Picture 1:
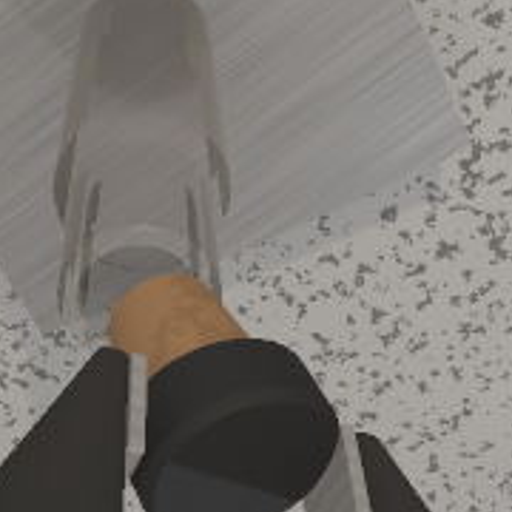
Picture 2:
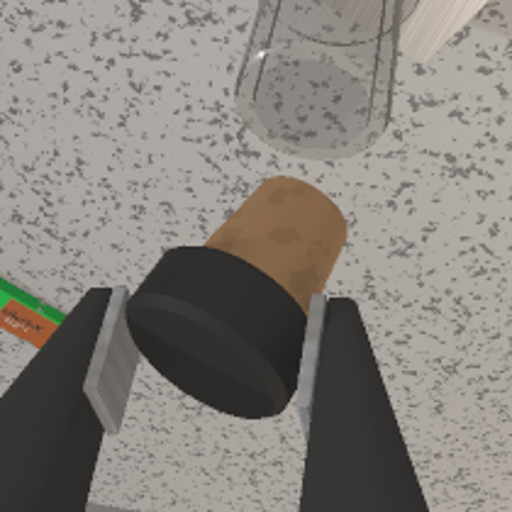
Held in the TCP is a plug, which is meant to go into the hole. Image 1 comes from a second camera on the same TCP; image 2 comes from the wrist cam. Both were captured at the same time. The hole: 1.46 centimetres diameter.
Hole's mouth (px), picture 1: (139, 299)
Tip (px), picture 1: (161, 317)
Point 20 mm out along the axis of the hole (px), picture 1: (137, 401)
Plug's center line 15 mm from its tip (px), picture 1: (213, 413)
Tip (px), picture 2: (302, 213)
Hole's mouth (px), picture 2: (311, 106)
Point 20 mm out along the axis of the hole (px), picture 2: (288, 230)
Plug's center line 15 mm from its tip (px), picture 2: (238, 308)
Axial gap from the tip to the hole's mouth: 12.3 mm
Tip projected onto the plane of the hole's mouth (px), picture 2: (315, 140)
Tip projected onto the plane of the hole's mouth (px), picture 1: (161, 260)

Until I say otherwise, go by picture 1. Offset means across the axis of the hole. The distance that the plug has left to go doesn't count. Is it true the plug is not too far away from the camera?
Yes

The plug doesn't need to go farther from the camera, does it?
Yes, it does.

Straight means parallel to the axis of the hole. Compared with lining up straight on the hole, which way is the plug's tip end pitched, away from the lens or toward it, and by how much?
Toward the lens, 8.7°

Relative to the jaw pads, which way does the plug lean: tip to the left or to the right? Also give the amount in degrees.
20.9 degrees left

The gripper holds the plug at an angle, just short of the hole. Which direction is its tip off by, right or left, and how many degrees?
Left, 19.1 degrees

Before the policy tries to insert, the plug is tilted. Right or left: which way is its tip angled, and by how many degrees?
Left, 19.1 degrees

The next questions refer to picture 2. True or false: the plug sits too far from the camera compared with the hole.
True

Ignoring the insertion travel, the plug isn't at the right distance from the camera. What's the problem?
It's too far from the camera.
